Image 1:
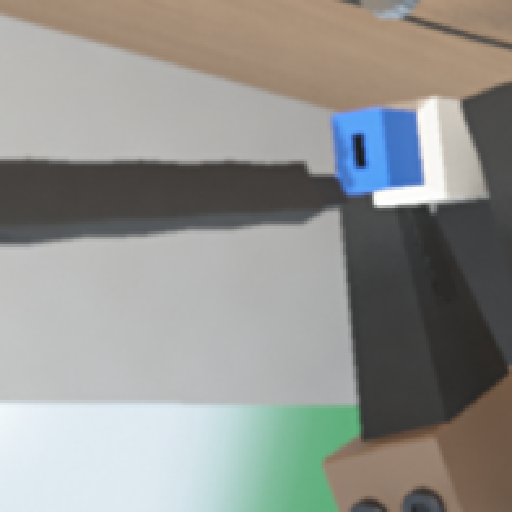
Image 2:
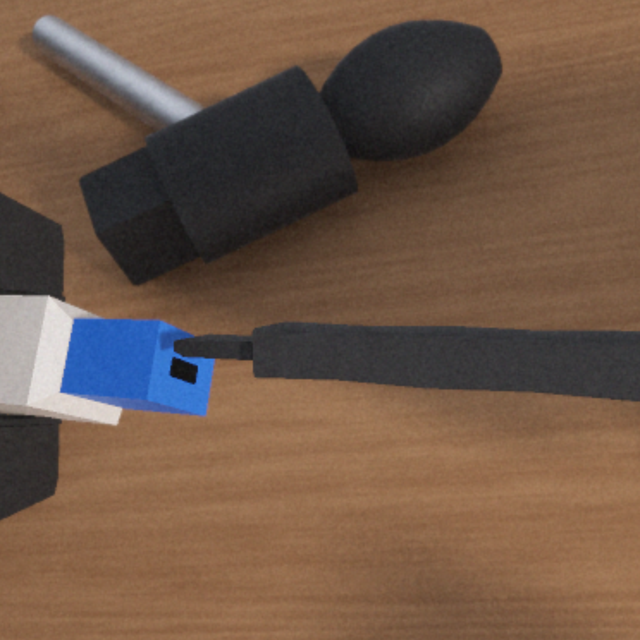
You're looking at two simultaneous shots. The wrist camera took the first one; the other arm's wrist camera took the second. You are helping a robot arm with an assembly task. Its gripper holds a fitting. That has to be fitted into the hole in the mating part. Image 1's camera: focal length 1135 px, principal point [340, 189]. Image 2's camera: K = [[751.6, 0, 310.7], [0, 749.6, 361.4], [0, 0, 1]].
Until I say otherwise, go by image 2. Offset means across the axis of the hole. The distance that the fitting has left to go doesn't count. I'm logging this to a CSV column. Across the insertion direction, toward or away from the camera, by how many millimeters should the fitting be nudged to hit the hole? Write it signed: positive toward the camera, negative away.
-4
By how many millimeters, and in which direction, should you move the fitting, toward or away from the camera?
4 mm away from the camera
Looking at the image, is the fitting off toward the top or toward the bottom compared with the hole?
It's off toward the top of the image.
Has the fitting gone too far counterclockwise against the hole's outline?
Yes
